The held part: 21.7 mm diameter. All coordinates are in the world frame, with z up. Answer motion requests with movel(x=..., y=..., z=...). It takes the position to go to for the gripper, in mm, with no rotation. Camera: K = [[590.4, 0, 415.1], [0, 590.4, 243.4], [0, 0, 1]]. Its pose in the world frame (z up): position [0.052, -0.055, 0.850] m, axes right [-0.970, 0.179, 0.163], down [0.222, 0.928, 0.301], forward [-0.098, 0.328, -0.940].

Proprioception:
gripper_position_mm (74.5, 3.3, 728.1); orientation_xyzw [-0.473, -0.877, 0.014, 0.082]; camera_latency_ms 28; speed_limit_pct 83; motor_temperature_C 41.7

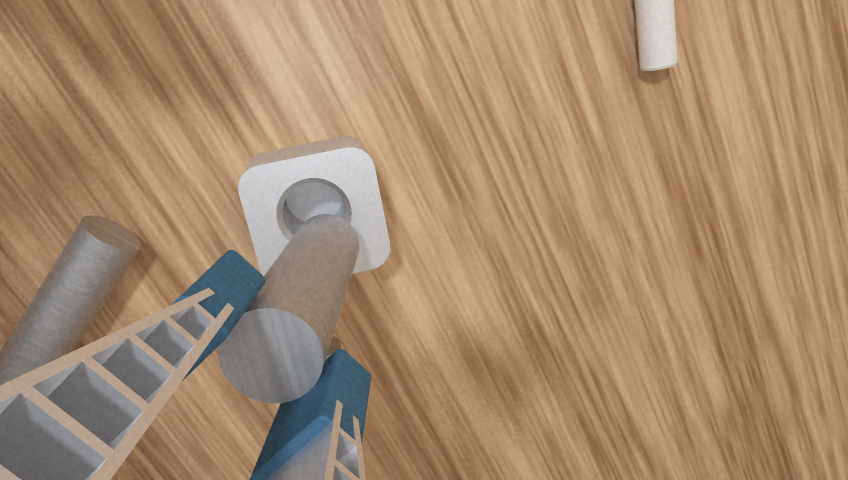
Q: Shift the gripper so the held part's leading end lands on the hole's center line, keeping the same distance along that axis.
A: movel(x=76.8, y=-5.2, z=728.1)

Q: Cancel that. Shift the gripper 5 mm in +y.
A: movel(x=74.5, y=8.3, z=728.1)
